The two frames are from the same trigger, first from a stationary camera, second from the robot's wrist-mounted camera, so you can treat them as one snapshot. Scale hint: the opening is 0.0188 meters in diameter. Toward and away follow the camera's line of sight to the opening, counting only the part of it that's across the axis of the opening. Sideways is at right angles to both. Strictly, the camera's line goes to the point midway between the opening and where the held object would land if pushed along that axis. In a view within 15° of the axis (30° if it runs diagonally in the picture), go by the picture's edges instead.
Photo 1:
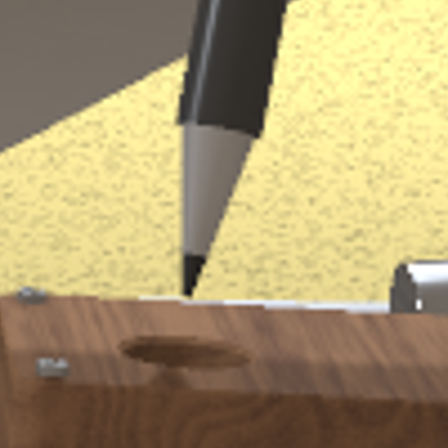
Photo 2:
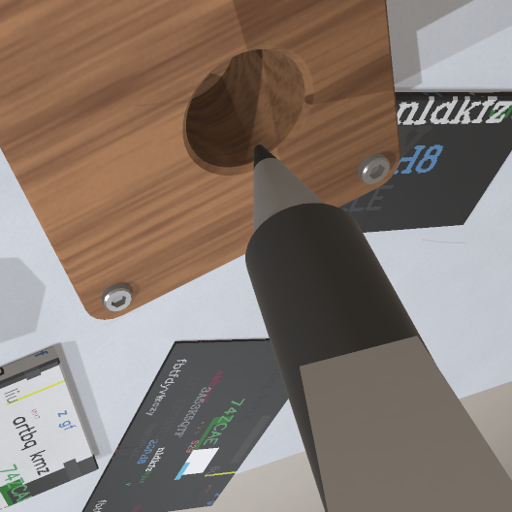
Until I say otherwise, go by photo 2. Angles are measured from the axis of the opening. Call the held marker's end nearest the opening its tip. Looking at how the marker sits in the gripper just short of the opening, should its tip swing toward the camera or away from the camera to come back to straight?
Its tip should swing 13° toward the camera.
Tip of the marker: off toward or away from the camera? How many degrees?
Away, 13°
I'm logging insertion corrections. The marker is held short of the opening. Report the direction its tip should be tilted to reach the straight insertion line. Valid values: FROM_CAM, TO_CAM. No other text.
TO_CAM
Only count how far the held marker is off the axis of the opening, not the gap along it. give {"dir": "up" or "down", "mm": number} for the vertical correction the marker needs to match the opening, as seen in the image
{"dir": "up", "mm": 2.4}
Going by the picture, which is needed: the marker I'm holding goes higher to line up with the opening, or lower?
higher
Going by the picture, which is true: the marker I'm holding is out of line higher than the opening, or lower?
lower
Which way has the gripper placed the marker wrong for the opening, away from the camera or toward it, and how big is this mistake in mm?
Toward the camera, 0.7 mm.
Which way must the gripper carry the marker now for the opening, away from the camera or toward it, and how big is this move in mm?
Away from the camera, 0.7 mm.
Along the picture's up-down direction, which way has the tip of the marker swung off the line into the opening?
Upward
